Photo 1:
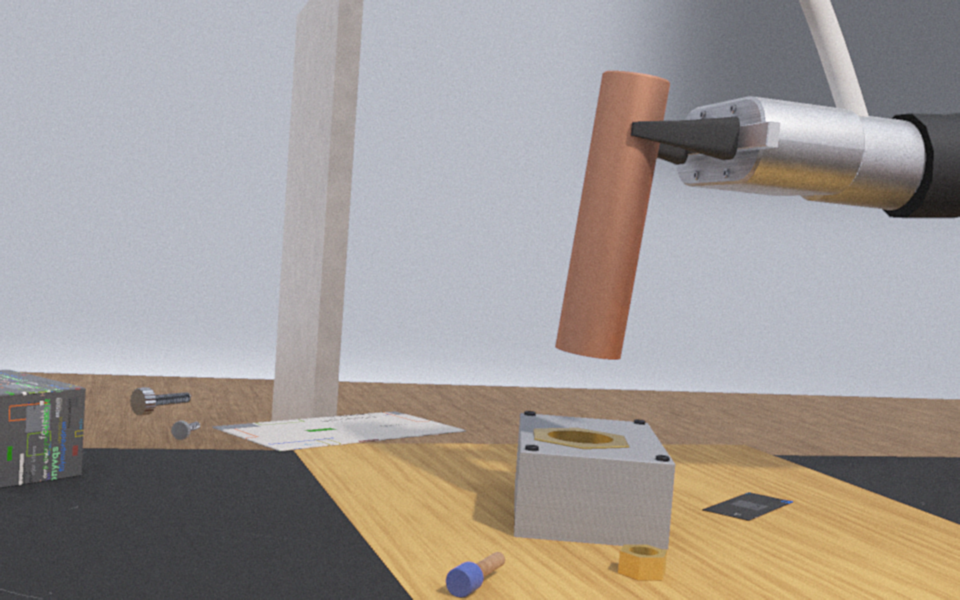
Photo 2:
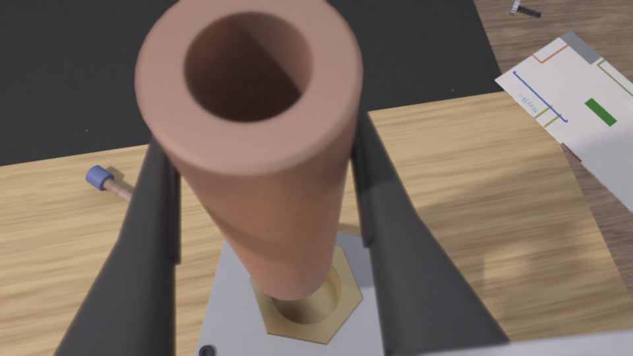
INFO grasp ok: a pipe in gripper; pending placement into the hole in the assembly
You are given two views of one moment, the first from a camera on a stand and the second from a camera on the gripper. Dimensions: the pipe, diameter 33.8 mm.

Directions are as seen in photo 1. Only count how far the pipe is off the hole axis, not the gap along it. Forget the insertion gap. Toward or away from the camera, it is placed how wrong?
Too much toward the camera

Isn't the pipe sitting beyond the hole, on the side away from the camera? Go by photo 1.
No

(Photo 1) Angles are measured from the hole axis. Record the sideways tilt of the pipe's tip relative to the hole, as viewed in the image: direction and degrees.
Left, 5°

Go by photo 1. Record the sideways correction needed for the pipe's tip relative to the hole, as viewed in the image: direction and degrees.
Right, 5°

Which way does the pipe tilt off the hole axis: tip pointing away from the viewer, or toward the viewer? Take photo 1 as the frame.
away

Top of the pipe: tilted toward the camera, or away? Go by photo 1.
Toward

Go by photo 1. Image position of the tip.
[587, 352]

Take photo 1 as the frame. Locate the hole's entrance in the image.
[580, 436]

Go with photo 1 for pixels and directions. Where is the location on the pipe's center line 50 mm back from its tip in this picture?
[604, 255]

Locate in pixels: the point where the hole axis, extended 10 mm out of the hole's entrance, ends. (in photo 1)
[581, 417]

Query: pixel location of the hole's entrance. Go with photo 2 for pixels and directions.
[306, 287]

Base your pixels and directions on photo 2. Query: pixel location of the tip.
[290, 257]

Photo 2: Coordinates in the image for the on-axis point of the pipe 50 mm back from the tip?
[283, 224]

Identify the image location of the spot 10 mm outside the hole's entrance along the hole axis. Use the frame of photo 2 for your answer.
[306, 282]

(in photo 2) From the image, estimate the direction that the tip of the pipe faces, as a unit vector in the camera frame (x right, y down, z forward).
[0.00, 0.35, 0.94]

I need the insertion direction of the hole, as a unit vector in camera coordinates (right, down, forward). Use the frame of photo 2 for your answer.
[-0.05, 0.43, 0.90]

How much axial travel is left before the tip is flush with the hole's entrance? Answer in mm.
45 mm

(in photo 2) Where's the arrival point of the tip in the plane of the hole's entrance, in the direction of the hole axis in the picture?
[289, 284]

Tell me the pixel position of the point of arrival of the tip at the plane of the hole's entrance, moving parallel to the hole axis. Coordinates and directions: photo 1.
[580, 439]

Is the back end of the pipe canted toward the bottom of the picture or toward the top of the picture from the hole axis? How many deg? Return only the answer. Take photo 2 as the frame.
down, 5 degrees

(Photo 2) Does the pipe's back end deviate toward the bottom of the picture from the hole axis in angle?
yes
